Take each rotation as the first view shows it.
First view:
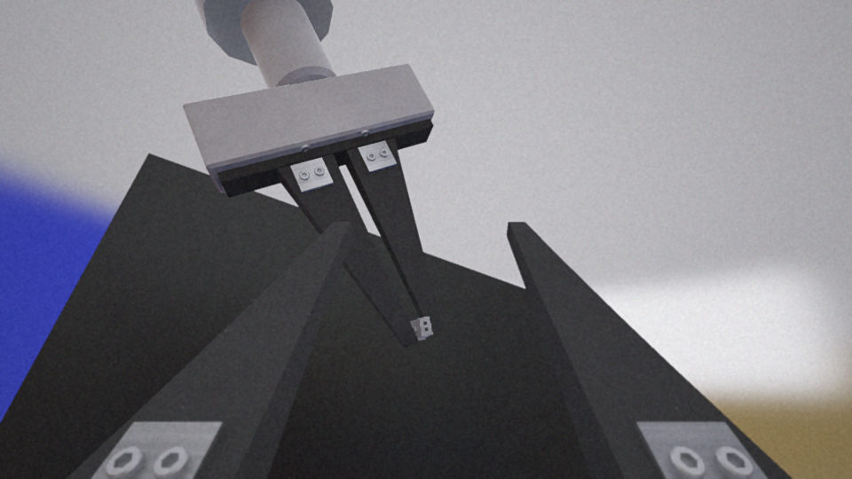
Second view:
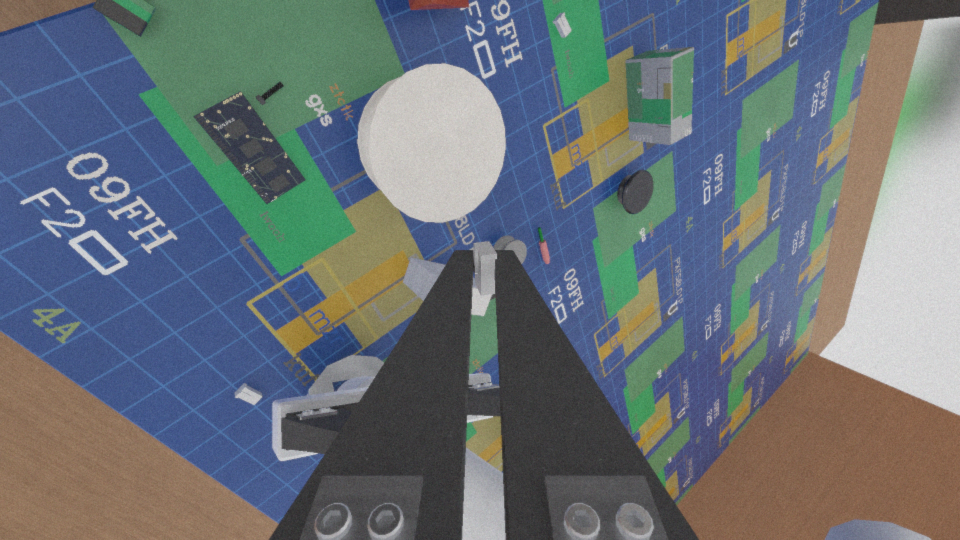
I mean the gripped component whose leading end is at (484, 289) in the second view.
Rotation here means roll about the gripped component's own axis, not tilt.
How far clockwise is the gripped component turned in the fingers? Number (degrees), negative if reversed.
14.9
